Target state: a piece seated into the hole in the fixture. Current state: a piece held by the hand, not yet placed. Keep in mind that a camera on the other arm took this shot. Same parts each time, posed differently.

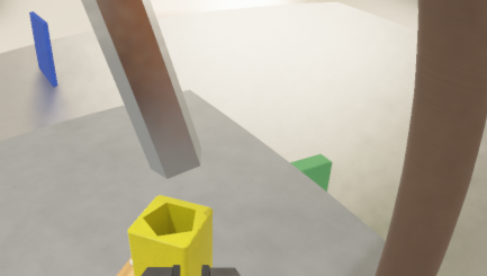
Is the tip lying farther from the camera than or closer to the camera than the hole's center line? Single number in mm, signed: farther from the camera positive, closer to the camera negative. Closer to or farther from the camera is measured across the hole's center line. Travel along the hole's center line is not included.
-6.3

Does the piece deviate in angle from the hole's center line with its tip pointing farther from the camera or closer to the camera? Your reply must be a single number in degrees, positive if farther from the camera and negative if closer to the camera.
-2

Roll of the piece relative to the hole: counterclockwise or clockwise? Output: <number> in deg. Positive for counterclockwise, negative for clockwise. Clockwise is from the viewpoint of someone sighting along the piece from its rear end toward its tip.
+4

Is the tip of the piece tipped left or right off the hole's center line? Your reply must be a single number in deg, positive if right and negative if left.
+15

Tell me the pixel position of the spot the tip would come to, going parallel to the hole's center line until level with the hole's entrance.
(181, 228)

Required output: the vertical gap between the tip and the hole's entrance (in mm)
30.1

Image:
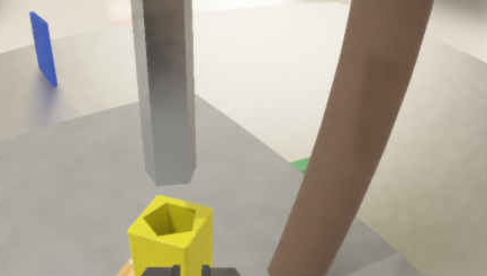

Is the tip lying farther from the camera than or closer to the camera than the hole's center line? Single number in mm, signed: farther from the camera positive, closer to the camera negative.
+1.9

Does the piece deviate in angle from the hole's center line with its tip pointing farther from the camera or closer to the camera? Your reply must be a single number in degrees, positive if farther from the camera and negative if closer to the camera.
0

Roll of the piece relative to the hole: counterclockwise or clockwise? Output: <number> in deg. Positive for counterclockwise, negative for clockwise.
-5

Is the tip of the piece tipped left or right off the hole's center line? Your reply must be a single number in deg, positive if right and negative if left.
0

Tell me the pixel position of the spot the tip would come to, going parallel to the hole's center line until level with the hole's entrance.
(174, 215)

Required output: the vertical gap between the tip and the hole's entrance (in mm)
20.6
